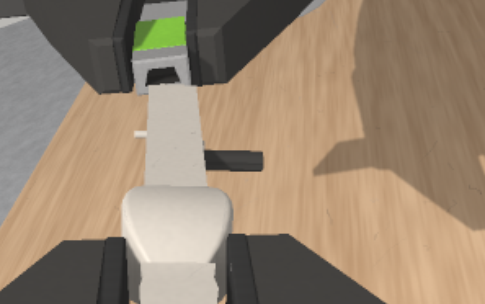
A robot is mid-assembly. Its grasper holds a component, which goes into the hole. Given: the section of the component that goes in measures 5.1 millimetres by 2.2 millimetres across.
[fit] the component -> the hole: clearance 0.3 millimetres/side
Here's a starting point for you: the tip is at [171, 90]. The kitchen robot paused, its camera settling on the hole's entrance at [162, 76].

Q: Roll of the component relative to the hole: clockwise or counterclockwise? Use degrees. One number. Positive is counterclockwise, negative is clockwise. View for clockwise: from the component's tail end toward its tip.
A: -8.7
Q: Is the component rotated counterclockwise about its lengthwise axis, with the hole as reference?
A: No
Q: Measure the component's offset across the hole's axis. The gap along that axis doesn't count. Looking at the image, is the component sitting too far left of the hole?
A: No
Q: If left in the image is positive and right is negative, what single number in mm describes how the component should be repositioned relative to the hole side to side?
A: +1.6 mm
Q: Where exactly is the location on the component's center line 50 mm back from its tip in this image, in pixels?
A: [176, 266]
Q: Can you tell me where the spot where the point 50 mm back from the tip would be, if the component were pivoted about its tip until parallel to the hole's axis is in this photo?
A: [176, 266]
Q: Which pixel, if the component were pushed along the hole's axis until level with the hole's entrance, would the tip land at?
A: [171, 79]
